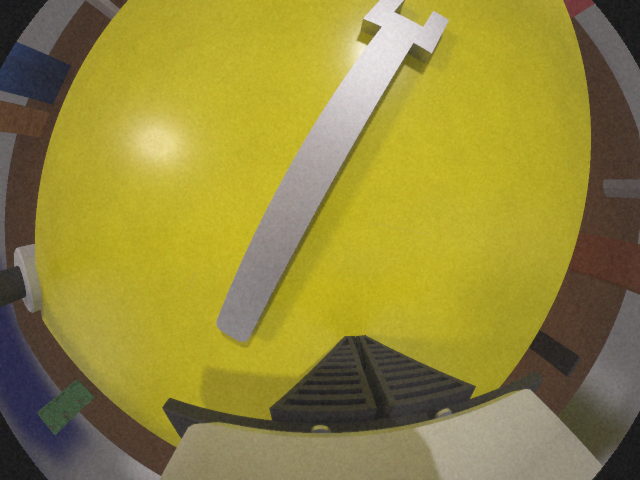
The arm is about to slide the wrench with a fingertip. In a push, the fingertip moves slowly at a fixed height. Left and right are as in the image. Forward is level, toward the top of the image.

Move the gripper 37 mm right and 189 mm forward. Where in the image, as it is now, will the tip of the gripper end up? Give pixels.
(410, 17)

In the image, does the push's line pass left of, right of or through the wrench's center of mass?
Right of it

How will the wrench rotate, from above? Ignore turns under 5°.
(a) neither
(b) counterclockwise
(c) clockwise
b

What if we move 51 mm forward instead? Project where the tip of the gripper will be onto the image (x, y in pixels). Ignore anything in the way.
(359, 243)

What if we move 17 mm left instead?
(321, 342)
